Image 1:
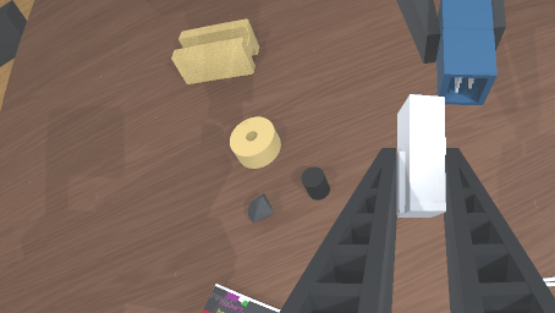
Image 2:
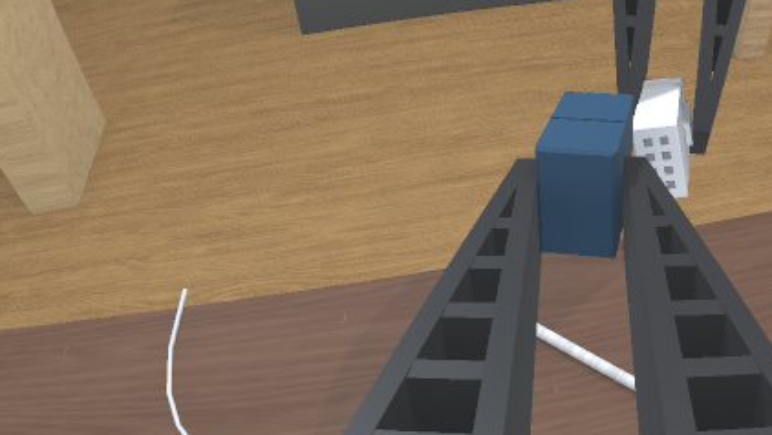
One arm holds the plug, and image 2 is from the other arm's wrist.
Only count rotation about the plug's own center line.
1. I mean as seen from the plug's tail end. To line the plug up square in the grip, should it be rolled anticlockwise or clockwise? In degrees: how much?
14° anticlockwise
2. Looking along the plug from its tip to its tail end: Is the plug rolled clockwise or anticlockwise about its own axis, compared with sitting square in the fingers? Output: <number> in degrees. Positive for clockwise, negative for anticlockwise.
-14
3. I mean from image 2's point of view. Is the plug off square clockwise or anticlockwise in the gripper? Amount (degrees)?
14° anticlockwise
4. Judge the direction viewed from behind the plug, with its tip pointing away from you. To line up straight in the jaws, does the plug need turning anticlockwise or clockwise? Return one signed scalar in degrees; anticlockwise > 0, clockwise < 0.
14
